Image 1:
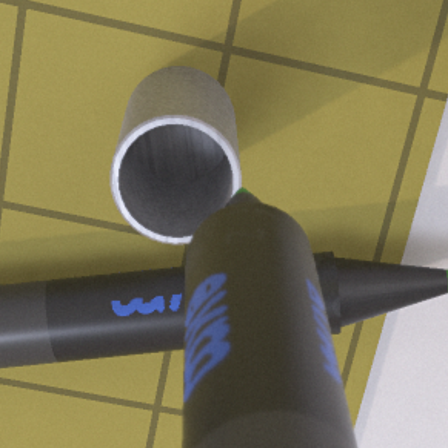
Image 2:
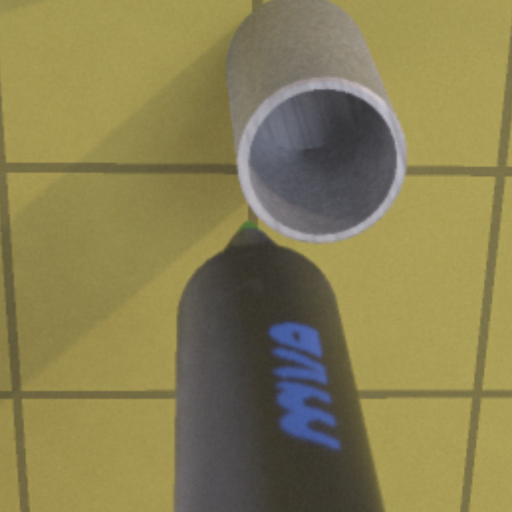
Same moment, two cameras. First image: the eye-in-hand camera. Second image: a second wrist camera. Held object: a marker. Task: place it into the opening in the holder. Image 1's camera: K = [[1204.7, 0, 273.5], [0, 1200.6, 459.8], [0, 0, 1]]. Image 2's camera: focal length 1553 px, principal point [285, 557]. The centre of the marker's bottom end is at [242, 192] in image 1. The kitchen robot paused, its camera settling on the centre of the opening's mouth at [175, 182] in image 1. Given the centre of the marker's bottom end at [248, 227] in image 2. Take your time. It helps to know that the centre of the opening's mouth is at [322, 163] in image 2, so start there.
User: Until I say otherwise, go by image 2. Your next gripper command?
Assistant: Swing the marker's tail end 2° further from the camera, pivoting on its leading end. Move the marker 9.4 mm to the right and 1.4 mm nearer to the camera. Then guide it straight in.
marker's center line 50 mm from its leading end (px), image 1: [258, 345]
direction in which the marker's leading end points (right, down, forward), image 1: [-0.06, -0.50, 0.86]
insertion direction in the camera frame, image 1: [-0.05, -0.47, 0.88]
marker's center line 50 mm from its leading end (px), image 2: [269, 428]
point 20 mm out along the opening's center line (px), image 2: [339, 227]
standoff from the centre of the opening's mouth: 11.3 mm
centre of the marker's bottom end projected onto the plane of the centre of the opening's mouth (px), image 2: [243, 192]
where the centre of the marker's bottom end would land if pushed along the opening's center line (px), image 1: [240, 171]
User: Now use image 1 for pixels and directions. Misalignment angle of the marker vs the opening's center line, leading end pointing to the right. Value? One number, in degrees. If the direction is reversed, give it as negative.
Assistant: 0
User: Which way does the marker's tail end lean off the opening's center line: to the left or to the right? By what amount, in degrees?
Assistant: 0°
